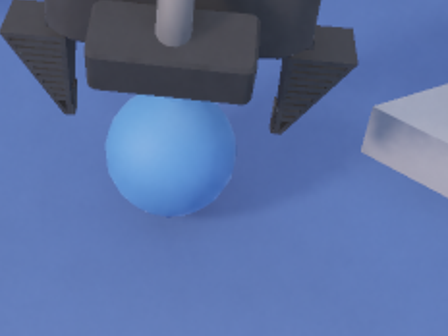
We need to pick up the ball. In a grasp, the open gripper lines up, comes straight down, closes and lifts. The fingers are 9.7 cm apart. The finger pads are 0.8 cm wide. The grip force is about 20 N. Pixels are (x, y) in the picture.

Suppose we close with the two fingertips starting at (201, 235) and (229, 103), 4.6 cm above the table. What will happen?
A finger catches its edge, and pushes it aside.
